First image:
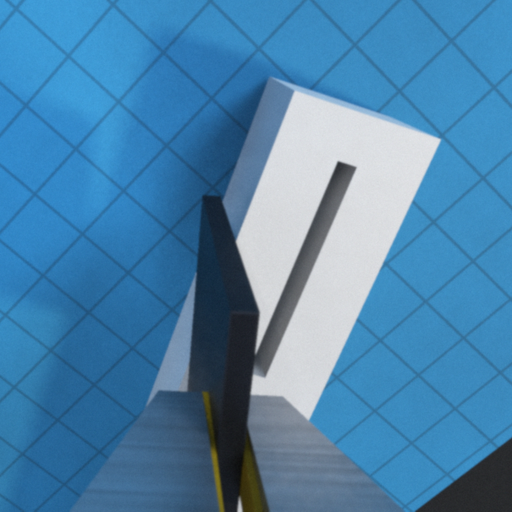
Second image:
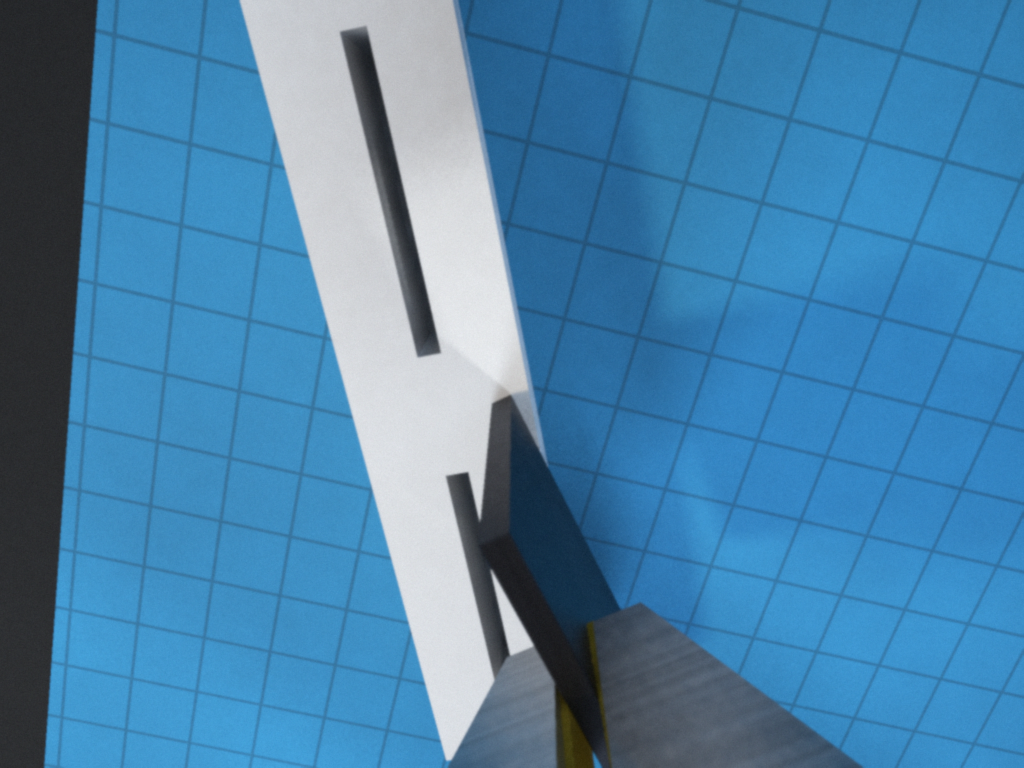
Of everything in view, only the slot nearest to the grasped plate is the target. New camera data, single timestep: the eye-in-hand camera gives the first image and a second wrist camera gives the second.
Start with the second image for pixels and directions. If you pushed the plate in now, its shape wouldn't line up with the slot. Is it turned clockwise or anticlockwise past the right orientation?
It's turned anticlockwise past it.
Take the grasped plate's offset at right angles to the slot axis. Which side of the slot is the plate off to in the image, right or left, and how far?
Right, 13.6 mm
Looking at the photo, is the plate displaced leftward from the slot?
No
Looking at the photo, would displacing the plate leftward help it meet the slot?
Yes
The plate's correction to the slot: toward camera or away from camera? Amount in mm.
Away from camera, 14.9 mm.
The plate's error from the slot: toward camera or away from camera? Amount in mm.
Toward camera, 14.9 mm.
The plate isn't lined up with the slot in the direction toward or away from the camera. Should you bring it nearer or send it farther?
Farther
